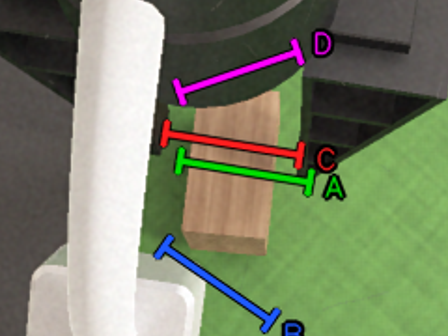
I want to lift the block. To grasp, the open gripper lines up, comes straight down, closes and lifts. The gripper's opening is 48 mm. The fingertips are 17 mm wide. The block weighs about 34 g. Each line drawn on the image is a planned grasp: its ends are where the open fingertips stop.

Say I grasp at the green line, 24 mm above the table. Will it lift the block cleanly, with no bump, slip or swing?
Yes
